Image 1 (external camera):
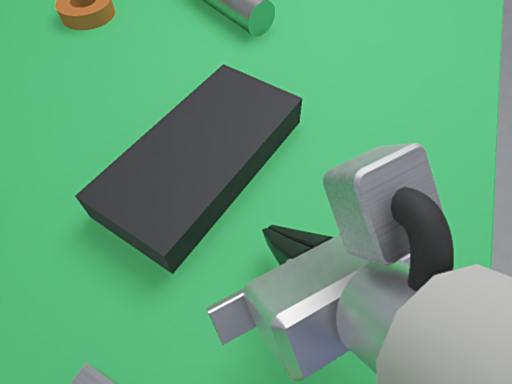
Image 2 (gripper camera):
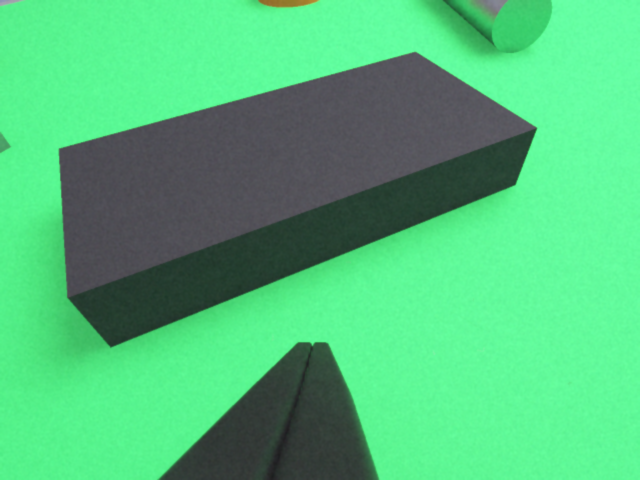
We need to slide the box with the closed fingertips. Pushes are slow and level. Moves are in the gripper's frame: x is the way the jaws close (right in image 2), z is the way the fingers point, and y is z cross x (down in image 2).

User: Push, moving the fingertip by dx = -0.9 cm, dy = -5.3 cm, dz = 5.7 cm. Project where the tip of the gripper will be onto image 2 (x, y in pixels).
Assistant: (300, 191)

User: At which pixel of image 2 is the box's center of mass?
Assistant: (296, 167)

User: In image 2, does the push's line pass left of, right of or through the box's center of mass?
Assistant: Through it

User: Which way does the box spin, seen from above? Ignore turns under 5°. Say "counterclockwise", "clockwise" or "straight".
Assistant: straight
